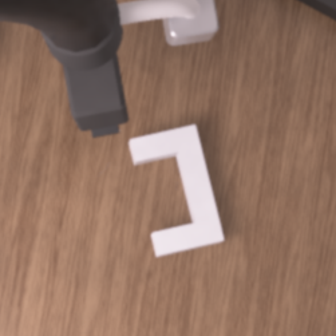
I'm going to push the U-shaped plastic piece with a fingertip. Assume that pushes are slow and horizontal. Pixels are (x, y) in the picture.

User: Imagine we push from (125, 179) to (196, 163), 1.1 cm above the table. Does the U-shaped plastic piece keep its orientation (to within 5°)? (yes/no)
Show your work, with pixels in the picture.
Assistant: In the picture, it goes mostly right.
The center of mass is at (183, 189).
The push's line passes above the center of mass.
Pushing right, above the center of mass, turns it clockwise.
Answer: no
